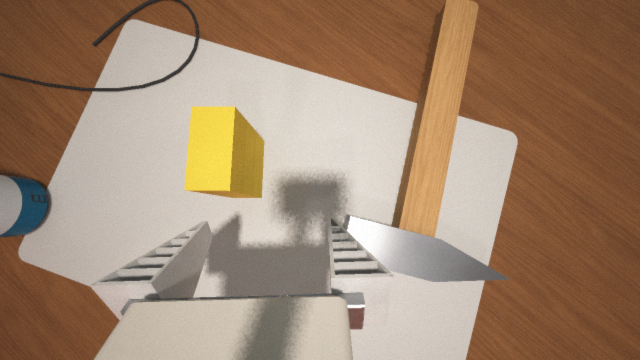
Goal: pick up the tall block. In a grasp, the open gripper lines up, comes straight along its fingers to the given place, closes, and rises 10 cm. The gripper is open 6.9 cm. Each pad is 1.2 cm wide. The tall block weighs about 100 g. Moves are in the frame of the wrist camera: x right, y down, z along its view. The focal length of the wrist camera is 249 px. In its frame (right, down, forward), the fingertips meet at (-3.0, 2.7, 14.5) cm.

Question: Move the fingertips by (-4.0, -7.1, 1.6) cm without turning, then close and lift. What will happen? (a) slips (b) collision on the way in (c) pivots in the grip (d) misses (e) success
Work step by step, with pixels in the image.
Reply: Open fingertips: (158, 114) and (264, 110)
Their height above the table: 7.4 cm
Way in: clear.
The fingers overlap it by 0.8 cm from their tips.
Width at the pads: 2.7 cm
Once gripped, the pads press on it head-on.
Weight: about 100 g
Center of mass: (232, 160)
The pads can hold that.
Answer: e
